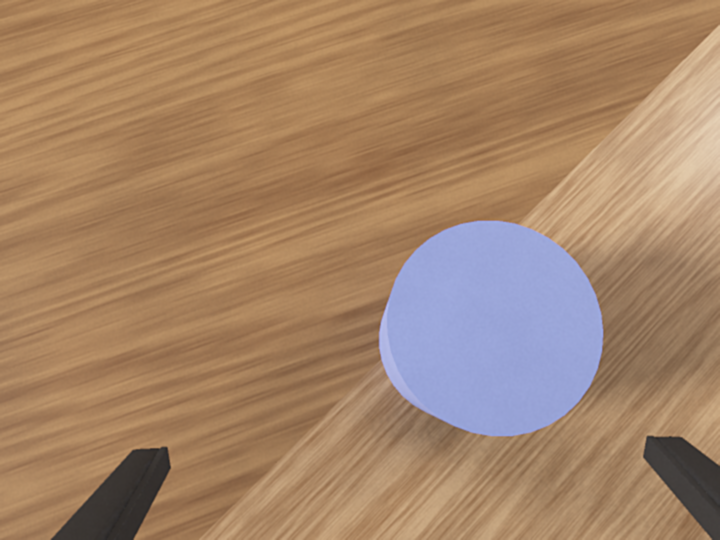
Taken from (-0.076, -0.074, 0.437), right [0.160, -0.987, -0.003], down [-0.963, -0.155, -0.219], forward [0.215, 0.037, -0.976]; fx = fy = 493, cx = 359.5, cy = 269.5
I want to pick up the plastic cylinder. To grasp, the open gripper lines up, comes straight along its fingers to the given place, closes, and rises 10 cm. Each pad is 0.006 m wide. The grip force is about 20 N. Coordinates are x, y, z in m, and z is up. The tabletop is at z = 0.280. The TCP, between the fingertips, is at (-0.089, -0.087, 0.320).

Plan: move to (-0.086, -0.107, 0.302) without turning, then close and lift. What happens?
The fingers miss it, and close on air.

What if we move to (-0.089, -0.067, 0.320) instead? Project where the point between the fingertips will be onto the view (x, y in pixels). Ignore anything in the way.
(319, 436)

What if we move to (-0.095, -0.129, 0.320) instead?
(593, 511)
